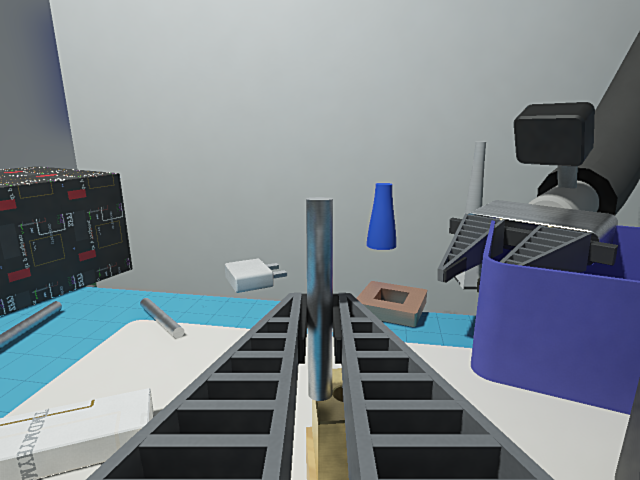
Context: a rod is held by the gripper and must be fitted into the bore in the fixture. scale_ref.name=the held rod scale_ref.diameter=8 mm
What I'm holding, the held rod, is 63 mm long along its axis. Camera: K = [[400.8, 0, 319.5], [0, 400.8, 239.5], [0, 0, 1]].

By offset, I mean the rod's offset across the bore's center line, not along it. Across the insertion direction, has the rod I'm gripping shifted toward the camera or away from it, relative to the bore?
It has shifted toward the camera.
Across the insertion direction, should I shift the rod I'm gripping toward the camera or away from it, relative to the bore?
I should shift it away from the camera.
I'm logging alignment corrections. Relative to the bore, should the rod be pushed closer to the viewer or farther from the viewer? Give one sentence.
It should be pushed farther from the viewer.
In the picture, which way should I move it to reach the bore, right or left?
right
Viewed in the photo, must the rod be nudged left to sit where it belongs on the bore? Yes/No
No
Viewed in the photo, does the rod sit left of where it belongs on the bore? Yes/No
Yes
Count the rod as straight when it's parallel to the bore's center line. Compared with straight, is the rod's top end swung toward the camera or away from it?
The top end is swung away from the camera.
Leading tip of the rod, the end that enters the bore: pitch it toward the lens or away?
Away
